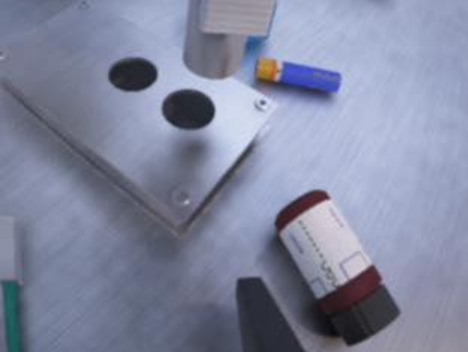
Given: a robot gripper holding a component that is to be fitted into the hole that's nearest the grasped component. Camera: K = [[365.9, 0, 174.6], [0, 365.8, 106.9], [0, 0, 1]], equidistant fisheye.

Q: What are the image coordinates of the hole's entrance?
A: (188, 108)
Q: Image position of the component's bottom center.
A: (211, 59)
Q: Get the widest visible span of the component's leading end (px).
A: 58 px
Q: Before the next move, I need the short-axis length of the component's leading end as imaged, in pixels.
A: 36 px
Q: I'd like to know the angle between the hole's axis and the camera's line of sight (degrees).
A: 40.7 degrees
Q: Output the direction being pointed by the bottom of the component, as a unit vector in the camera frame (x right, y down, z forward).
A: [-0.07, 0.68, 0.73]
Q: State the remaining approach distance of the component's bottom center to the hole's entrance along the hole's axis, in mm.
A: 25.0 mm
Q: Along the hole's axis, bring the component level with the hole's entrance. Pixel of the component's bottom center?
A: (203, 107)
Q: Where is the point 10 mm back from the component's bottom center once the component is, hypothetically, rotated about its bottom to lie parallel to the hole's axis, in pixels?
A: (215, 37)
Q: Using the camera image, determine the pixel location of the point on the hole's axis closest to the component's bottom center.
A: (194, 60)
